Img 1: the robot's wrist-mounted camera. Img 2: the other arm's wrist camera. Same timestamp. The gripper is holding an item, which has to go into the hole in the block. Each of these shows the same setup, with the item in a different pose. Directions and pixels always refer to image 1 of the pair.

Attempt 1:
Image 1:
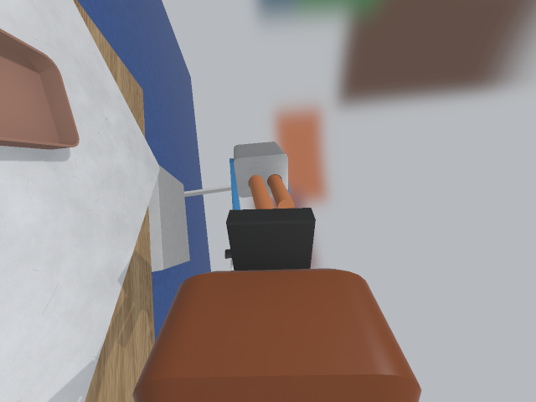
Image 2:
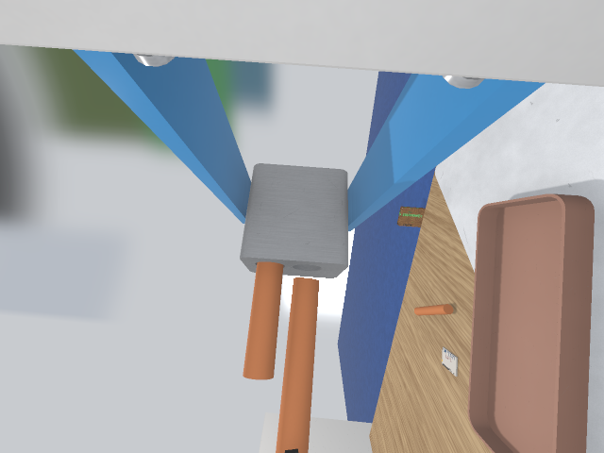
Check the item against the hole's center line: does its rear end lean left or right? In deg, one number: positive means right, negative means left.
2

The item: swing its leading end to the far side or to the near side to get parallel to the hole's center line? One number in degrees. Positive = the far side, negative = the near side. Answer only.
0

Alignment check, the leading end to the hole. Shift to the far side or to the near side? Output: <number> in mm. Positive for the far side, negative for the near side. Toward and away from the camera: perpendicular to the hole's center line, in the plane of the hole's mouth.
4
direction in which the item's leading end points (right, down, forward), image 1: [-0.18, -0.46, 0.87]

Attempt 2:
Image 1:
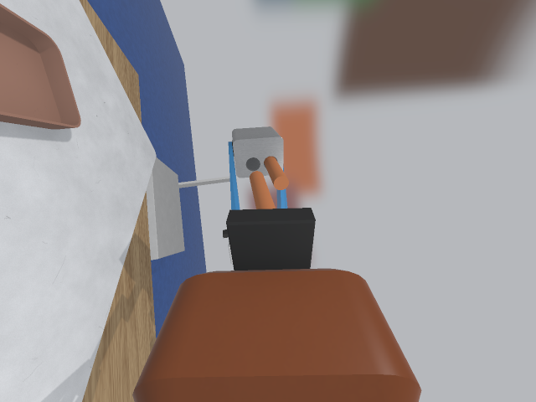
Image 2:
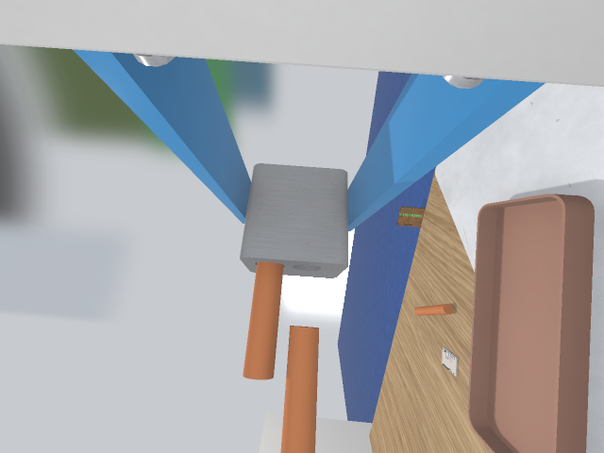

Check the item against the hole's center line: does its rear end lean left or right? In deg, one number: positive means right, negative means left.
0

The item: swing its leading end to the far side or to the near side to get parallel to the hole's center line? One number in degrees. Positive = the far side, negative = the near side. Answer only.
0

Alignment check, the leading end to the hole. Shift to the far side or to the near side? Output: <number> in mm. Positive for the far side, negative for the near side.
-2
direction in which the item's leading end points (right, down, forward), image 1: [-0.17, -0.51, 0.84]

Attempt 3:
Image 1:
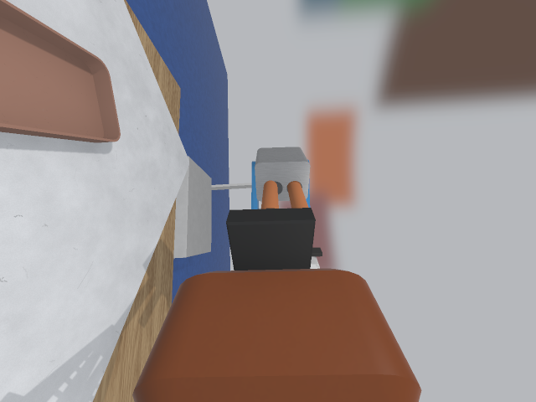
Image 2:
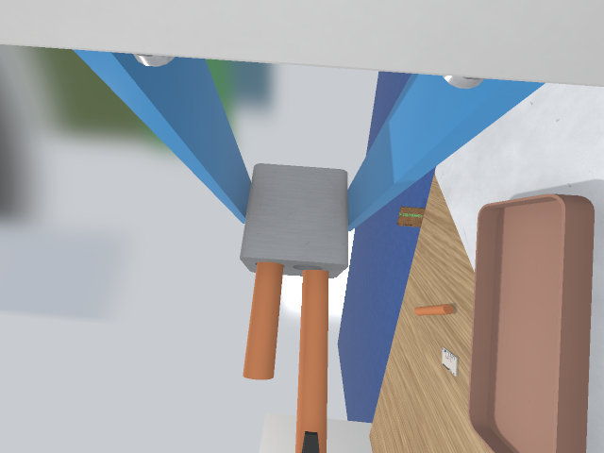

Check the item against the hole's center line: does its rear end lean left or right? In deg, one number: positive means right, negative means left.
-1

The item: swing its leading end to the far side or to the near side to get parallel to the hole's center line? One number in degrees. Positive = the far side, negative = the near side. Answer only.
-6

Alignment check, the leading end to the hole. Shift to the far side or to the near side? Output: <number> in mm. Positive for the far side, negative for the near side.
2
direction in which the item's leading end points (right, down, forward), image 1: [0.02, -0.40, 0.92]

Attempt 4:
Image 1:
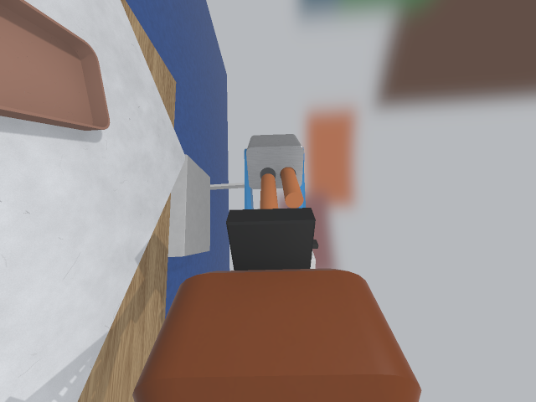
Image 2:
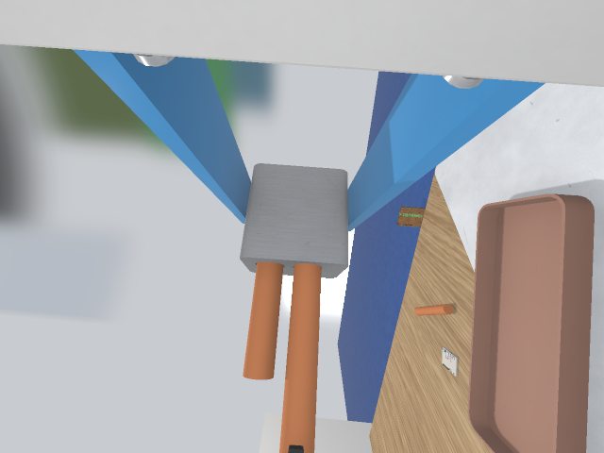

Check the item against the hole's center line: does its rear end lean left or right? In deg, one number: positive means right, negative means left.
0

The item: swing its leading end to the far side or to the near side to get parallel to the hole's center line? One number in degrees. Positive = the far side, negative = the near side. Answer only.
0

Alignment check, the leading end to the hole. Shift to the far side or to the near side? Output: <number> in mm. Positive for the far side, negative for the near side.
-5
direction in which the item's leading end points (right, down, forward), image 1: [-0.01, -0.48, 0.88]

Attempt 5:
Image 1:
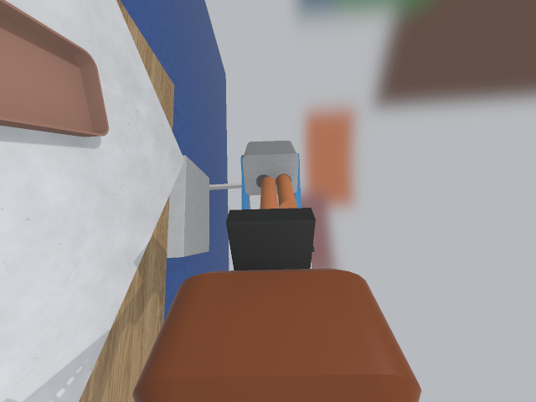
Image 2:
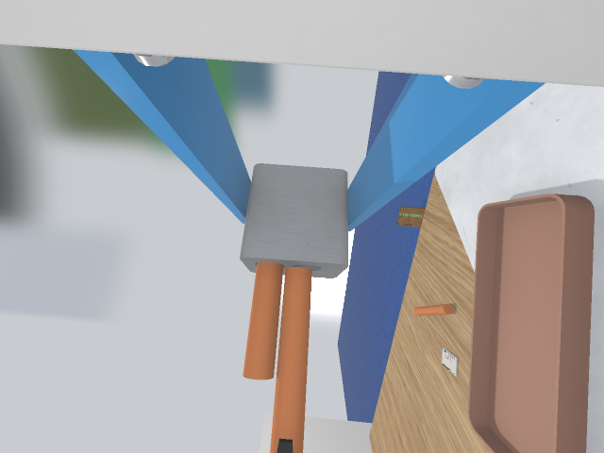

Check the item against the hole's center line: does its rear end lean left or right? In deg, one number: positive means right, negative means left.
0

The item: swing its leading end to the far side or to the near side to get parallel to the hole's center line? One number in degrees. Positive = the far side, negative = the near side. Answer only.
-3

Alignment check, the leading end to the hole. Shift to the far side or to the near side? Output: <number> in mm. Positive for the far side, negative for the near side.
-1
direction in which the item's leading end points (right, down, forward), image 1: [-0.01, -0.45, 0.89]

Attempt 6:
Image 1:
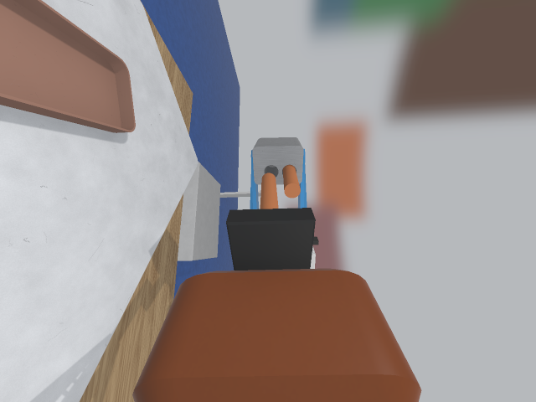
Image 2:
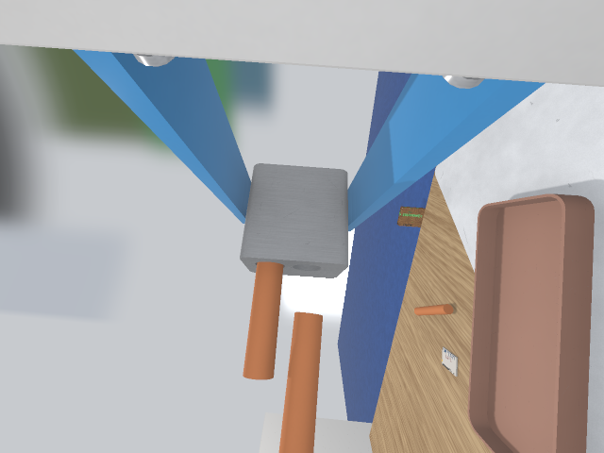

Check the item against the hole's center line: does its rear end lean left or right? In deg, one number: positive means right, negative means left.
3

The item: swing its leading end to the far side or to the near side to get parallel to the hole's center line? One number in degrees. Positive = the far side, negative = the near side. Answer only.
3

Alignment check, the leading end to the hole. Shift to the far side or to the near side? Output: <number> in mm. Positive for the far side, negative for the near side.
0
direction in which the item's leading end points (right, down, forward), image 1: [0.00, -0.49, 0.87]
